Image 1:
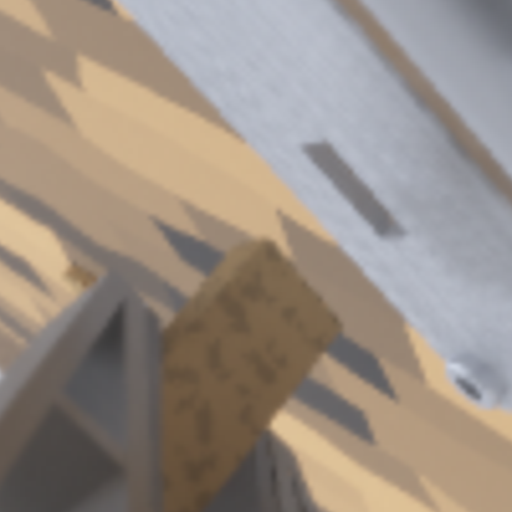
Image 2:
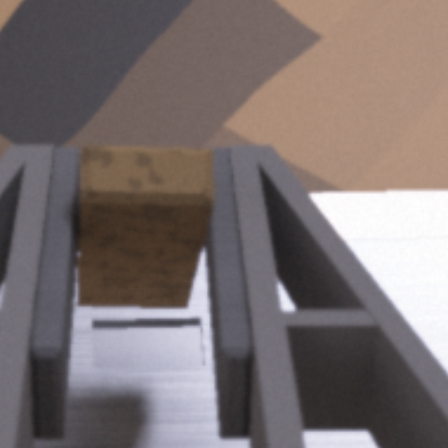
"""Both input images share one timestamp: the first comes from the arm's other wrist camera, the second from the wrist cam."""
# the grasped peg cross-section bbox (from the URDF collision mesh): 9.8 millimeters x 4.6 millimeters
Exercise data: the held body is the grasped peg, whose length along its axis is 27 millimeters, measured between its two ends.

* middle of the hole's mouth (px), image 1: (354, 190)
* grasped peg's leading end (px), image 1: (292, 281)
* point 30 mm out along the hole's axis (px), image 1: (102, 468)
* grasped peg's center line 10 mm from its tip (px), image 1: (221, 370)
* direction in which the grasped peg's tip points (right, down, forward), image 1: [0.57, -0.70, 0.44]
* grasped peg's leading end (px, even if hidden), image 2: (132, 285)
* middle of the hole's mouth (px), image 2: (147, 342)
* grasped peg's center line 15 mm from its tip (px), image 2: (140, 227)
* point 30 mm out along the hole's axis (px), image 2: (157, 152)
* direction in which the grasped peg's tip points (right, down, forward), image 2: [-0.05, 0.34, 0.94]
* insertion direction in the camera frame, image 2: [-0.02, 0.55, 0.83]
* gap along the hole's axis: 9 mm
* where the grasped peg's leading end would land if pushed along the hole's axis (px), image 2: (130, 333)
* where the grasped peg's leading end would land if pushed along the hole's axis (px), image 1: (360, 205)
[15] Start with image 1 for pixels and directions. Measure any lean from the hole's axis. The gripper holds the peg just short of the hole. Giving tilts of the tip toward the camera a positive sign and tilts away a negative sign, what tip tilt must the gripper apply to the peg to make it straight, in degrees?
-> +13°
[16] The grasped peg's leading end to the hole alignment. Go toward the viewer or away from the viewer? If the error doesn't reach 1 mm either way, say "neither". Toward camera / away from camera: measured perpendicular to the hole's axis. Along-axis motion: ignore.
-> toward
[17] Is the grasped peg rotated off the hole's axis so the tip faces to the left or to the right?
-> left
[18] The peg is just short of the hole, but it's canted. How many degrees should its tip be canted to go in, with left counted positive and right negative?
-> -3°
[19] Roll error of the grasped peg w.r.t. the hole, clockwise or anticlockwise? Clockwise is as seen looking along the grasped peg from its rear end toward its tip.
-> clockwise
